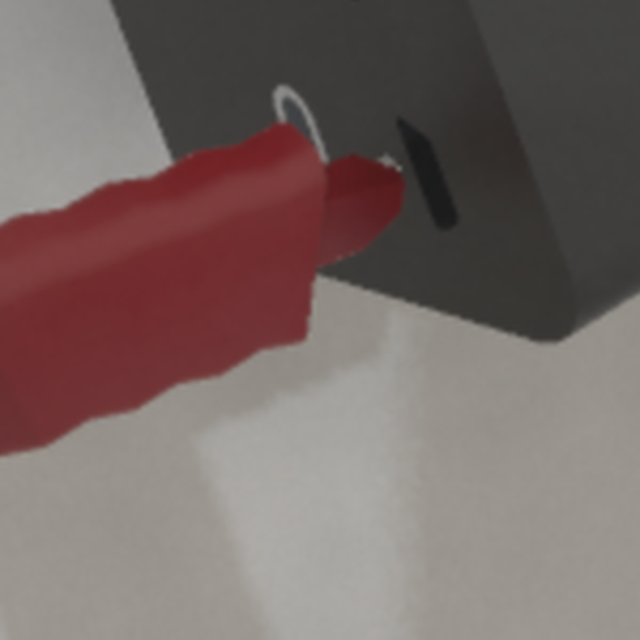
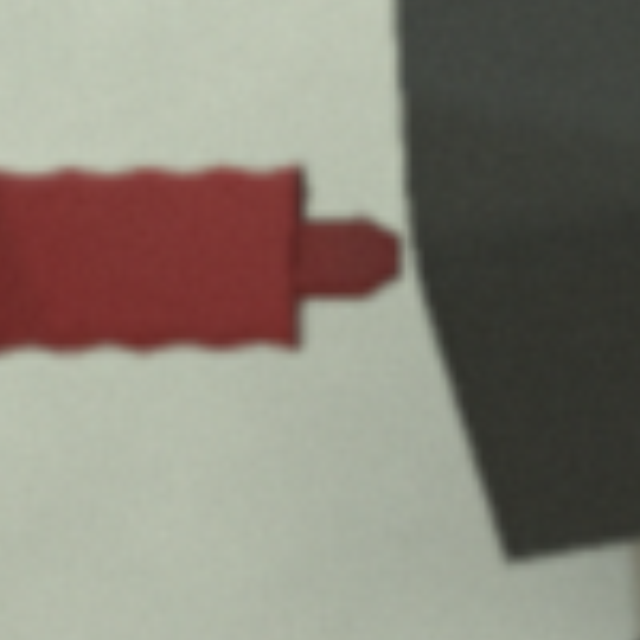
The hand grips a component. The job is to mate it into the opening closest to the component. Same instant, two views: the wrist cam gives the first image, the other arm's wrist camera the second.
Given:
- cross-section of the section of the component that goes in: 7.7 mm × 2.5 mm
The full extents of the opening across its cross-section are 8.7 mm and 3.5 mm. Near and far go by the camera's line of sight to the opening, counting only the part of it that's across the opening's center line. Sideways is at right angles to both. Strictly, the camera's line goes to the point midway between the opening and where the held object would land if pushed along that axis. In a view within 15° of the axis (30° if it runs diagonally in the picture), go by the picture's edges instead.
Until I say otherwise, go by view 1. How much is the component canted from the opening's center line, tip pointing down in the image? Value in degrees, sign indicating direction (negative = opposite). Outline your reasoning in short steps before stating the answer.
Tip at (397, 193)
30 mm back along its center line: (18, 337)
If it were straight, that would be at (29, 402)
The difference has a component of 60.9 px up in the image
At about 16.45 px/mm, that's 60.9 / 16.45 = 3.7 mm
Its rear end leans asin(3.7 / 30) = 7° that way, so its tip points down in the image
=> 7

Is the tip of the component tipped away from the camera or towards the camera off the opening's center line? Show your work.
If it were straight, the component would be seen about 63° from end-on
It's seen about 57° from end-on
Its rear end leans 63 - 57 = 6° towards the camera, so its tip points away from the camera
=> Away

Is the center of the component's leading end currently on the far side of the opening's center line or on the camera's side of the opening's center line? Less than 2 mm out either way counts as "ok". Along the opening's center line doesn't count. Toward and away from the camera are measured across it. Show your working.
View 1: tip at (397, 193), opening at (430, 177)
View 2: tip at (401, 255), opening at (429, 248)
Let g be the gap along the axis, d the offset away from view 1's camera, and s the offset downward in view 1
s ≈ -0.2 mm
In view 1 it looks 2.5 mm out along the axis: 0.88 g + 0.47 d = 2.5
In view 2 it looks 0.3 mm across the axis (down is positive): 0.89 d + 0.45 s = 0.3
Solving: g = 2.6 mm, d = 0.4 mm
=> ok

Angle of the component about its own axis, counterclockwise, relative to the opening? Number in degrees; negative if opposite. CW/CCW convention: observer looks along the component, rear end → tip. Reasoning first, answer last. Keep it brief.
Across its tip, its midline runs from (391, 187) to (403, 198)
Matched to the opening, that would run from (391, 192) to (402, 194)
So it's rolled about 30° clockwise
=> -30
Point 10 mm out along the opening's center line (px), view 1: (314, 242)
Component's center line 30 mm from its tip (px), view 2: (62, 261)
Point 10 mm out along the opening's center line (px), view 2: (317, 267)
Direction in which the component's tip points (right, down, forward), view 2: [1.00, -0.02, 0.02]
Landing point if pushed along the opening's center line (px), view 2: (430, 250)
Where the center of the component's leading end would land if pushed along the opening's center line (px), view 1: (426, 176)

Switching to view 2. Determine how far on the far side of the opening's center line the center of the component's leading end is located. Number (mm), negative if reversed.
0.3
